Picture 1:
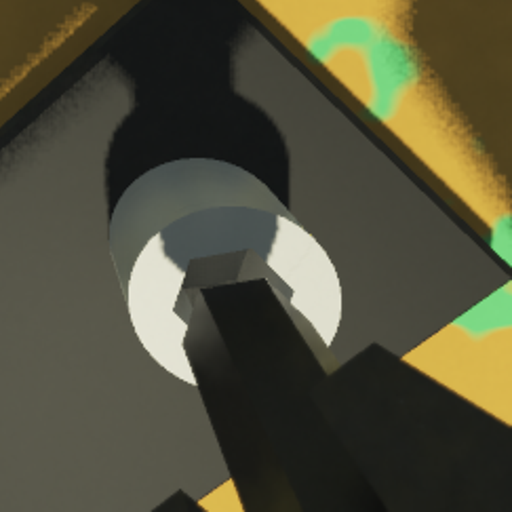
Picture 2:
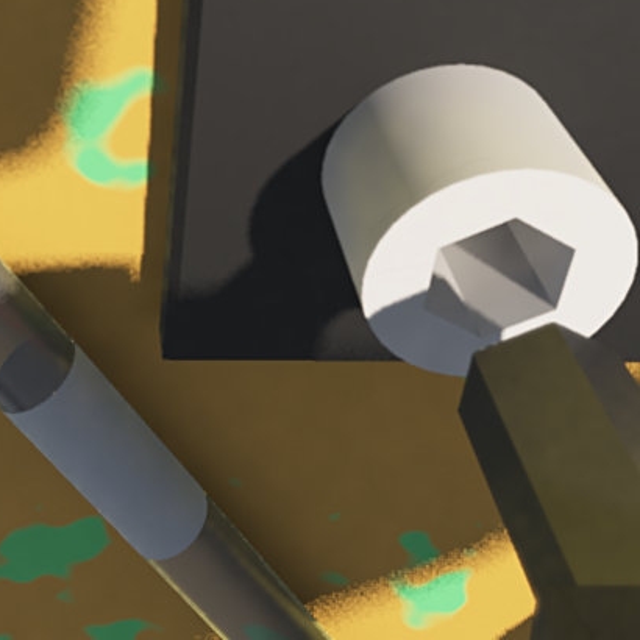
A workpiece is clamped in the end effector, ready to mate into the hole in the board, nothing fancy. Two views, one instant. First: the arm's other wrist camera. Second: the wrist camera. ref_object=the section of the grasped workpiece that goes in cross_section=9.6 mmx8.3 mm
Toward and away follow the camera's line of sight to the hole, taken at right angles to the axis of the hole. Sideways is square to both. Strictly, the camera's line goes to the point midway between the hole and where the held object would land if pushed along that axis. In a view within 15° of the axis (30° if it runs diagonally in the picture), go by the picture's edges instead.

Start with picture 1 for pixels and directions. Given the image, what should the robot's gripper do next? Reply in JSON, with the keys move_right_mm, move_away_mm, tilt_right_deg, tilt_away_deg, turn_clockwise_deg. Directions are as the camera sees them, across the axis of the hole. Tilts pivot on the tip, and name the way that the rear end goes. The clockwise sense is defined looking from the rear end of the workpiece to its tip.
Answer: {"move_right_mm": 0.4, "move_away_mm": 1.4, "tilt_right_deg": 1, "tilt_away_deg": 1, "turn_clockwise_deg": 1}
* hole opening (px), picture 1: (232, 301)
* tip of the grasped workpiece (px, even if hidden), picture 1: (243, 329)
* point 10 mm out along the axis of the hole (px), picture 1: (270, 367)
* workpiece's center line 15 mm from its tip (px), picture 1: (310, 458)
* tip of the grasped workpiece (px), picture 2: (531, 373)
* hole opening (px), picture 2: (498, 279)
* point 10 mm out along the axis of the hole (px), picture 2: (561, 401)
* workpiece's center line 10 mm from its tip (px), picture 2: (607, 524)
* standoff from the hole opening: 6.6 mm
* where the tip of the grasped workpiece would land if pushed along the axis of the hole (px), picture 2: (493, 296)
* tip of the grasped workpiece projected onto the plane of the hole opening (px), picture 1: (220, 288)

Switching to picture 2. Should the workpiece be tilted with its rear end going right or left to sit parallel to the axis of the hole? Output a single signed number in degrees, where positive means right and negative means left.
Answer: 0
